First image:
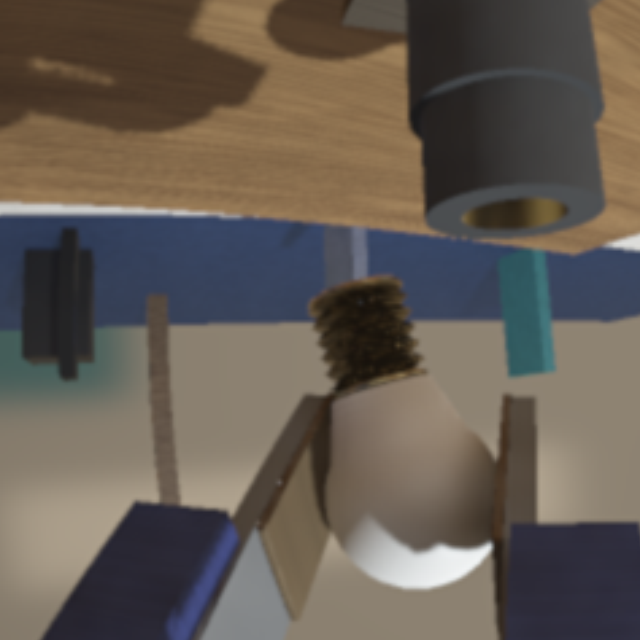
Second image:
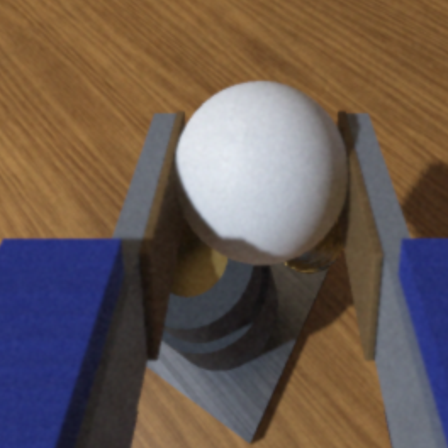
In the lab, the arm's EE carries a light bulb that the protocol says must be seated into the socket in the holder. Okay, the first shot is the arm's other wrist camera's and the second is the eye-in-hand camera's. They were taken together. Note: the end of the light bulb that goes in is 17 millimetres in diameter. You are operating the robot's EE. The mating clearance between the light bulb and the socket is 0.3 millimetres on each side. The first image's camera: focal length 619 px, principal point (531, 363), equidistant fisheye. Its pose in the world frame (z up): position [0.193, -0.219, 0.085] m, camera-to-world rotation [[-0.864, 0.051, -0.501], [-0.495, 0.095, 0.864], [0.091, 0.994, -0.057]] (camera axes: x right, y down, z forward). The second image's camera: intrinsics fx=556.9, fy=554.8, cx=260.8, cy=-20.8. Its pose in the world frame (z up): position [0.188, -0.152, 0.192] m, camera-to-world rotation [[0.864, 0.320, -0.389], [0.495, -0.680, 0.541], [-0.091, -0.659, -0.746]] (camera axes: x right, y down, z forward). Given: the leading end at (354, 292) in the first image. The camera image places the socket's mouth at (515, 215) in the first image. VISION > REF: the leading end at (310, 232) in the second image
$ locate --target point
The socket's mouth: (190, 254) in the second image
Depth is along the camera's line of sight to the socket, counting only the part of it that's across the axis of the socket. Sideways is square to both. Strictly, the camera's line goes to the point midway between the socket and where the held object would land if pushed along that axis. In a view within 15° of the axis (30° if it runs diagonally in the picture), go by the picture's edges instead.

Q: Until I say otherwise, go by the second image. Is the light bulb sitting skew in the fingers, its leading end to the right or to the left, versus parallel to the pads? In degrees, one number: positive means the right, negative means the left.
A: 17.2
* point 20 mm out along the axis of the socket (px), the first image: (526, 335)
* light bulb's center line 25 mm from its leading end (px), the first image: (395, 436)
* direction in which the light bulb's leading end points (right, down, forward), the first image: [-0.30, -0.95, 0.05]
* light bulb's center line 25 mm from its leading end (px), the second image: (278, 190)
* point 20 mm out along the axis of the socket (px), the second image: (172, 226)
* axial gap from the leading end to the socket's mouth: 9.9 mm
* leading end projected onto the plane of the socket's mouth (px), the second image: (311, 245)
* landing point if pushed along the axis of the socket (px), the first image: (352, 235)
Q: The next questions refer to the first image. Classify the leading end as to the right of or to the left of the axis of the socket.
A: left
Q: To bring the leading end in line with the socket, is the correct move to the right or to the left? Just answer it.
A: right
